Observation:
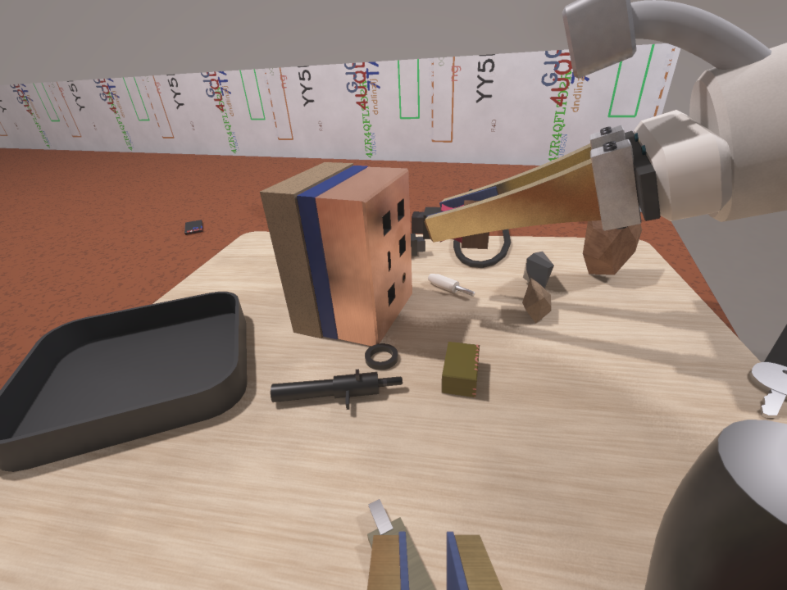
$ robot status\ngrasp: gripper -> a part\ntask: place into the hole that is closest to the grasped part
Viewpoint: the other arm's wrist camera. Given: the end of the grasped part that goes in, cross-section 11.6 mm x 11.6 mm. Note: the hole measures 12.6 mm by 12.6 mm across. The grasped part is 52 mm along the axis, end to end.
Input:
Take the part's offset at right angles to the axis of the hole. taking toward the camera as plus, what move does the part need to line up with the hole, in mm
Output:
+3.2 mm

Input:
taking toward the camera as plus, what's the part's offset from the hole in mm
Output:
-3.2 mm

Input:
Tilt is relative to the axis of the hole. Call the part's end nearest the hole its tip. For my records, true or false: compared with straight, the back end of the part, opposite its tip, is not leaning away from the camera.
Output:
False

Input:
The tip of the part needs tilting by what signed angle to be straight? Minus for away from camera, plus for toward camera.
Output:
-12.2°

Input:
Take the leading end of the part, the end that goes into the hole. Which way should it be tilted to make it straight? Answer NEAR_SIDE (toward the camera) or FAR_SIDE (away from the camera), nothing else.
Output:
FAR_SIDE

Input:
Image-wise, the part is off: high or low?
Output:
Low

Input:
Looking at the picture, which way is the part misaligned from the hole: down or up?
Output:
Down
